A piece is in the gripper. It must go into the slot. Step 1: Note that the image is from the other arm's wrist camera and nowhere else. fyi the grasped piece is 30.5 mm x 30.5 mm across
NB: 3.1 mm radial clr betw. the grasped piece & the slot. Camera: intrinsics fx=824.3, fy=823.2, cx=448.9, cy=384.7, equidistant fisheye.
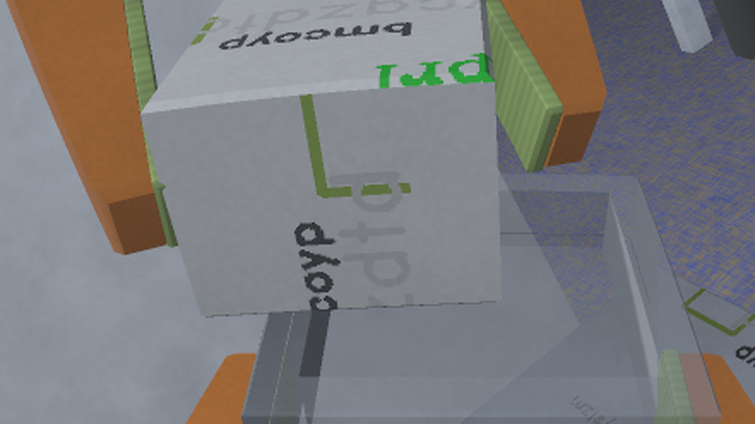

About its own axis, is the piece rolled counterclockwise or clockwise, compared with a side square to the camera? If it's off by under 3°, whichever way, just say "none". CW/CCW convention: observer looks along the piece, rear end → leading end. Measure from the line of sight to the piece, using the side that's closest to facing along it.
Clockwise

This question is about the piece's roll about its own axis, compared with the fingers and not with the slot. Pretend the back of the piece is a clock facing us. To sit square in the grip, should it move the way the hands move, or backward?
It should move backward, 21°.

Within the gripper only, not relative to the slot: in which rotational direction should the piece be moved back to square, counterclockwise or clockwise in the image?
Counterclockwise

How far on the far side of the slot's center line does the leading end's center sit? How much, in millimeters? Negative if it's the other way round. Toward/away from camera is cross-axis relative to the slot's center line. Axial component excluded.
1.6

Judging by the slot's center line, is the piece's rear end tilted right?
No

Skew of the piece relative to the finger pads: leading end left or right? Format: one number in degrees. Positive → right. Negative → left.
4

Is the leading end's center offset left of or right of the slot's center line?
Left

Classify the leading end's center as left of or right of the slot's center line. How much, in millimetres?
13.3 mm left

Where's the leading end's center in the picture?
[361, 228]

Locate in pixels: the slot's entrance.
[478, 269]

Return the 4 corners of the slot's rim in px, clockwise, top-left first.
[337, 191], [609, 192], [663, 377], [298, 377]

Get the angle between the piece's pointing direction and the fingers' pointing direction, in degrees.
68

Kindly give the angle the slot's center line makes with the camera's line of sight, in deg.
55

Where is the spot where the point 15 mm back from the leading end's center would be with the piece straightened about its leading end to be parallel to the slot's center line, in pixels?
[352, 108]

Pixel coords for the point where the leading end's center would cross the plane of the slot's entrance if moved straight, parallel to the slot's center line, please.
[364, 264]
